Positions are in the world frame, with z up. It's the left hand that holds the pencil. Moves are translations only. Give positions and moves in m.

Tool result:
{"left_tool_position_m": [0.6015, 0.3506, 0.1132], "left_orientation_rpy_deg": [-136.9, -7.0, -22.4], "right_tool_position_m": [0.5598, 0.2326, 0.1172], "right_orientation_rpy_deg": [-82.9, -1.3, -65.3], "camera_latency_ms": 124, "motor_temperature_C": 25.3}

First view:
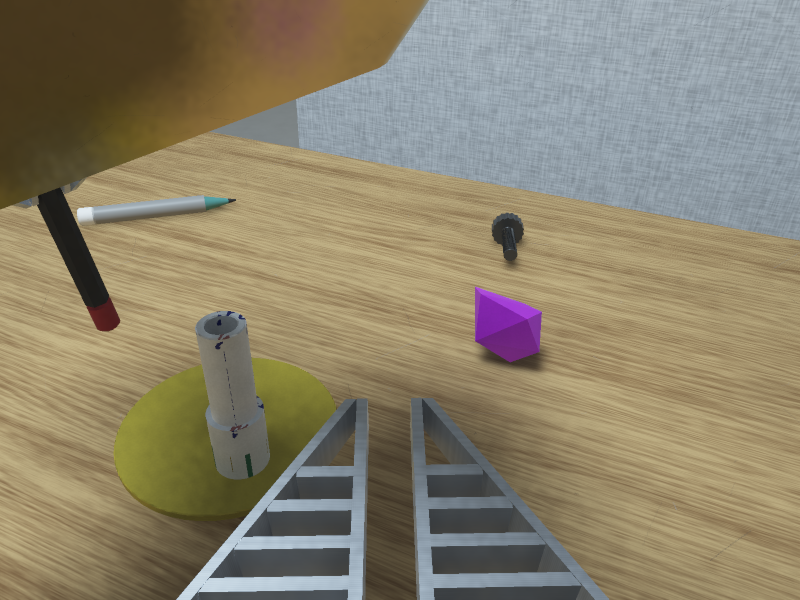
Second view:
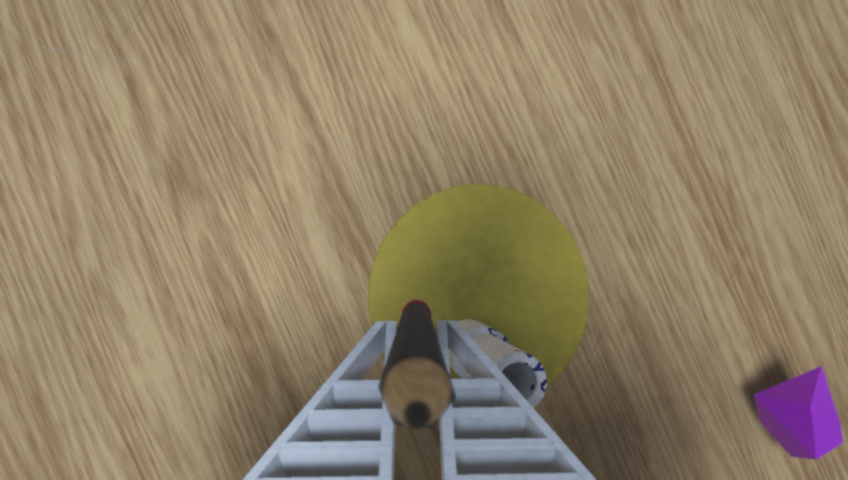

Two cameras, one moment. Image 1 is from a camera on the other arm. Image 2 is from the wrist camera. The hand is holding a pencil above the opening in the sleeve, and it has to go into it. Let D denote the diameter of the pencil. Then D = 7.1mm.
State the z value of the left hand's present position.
0.1132
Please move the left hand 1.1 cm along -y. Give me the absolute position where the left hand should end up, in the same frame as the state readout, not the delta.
[0.6015, 0.3396, 0.1132]
